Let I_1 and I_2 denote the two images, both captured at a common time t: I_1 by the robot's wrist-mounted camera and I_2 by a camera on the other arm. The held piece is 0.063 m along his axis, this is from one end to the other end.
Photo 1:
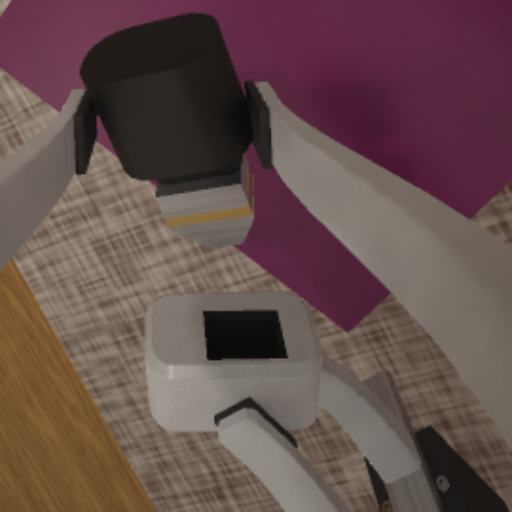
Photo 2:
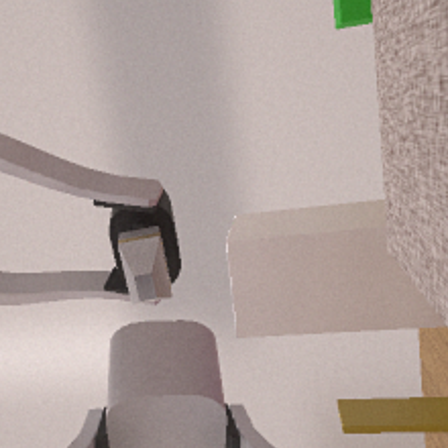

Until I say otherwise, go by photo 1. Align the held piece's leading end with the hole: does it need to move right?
yes
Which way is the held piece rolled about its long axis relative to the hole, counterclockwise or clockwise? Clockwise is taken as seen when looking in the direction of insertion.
clockwise
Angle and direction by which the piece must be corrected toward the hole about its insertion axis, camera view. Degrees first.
9° counterclockwise
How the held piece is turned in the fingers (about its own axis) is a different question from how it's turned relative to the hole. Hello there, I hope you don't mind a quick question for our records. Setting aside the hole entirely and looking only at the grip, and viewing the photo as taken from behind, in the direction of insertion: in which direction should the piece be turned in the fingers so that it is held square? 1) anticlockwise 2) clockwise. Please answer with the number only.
1
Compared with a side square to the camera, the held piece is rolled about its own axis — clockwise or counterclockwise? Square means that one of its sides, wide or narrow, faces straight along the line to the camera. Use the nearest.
clockwise
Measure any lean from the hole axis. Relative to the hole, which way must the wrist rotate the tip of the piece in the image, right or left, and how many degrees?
Left, 17 degrees
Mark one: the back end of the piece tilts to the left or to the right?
left
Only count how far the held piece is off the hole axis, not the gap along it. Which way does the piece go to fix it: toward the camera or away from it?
Away from the camera, 3 mm.
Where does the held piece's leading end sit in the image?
(226, 236)
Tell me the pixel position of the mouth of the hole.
(243, 333)
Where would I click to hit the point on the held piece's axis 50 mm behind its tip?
(166, 90)
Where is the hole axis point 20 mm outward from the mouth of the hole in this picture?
(243, 283)
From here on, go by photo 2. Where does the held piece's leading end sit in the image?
(145, 287)
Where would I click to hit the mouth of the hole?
(155, 375)
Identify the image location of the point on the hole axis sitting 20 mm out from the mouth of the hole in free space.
(153, 321)
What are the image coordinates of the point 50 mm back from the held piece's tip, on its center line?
(145, 234)
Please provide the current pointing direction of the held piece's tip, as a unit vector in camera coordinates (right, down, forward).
[-0.02, 0.35, -0.94]
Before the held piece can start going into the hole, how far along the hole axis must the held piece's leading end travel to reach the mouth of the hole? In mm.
40 mm
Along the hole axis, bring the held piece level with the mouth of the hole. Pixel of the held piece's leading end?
(147, 387)
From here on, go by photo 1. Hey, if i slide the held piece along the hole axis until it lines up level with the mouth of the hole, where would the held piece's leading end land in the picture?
(228, 342)
